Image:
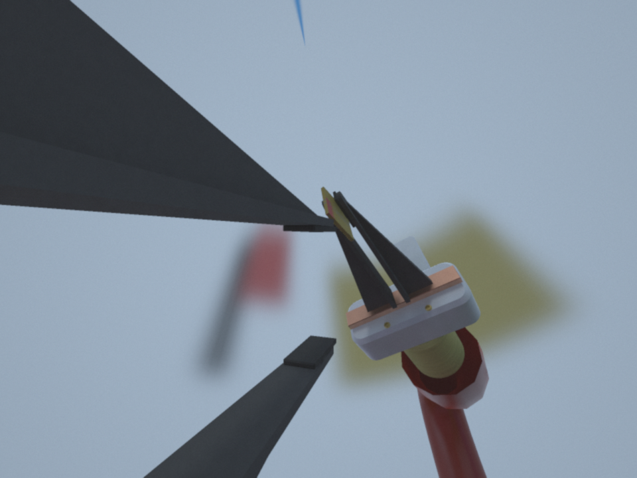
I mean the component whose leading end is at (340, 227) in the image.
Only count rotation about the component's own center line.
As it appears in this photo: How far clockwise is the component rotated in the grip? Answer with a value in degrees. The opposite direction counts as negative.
-7
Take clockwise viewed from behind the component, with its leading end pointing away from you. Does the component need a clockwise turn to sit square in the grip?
No
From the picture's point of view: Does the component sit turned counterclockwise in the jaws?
Yes
